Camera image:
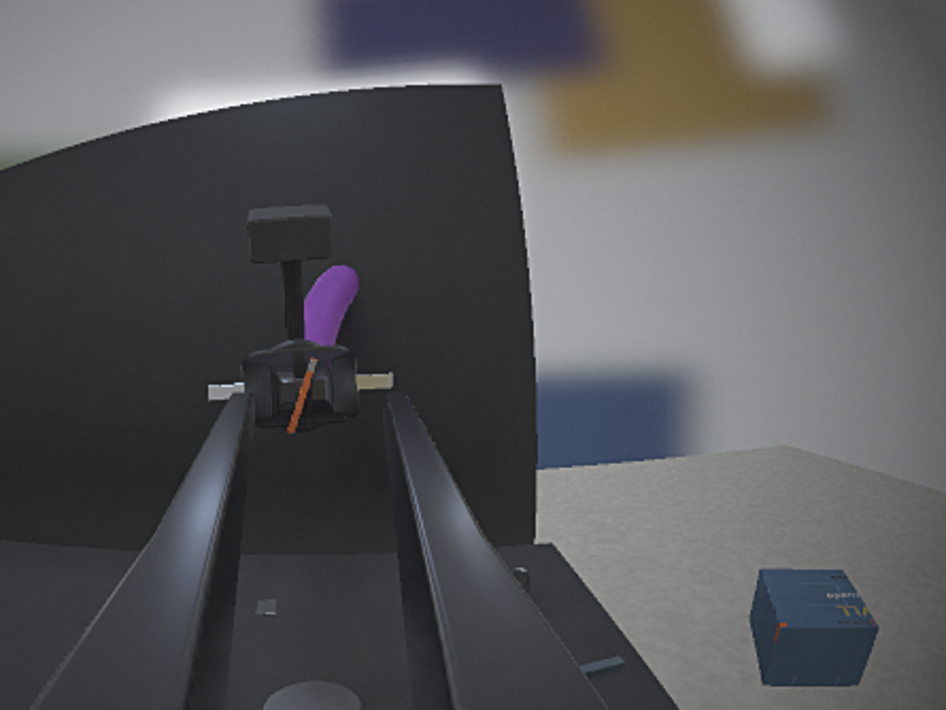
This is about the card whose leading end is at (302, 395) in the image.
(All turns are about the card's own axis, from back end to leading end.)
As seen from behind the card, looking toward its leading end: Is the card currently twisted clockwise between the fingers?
No
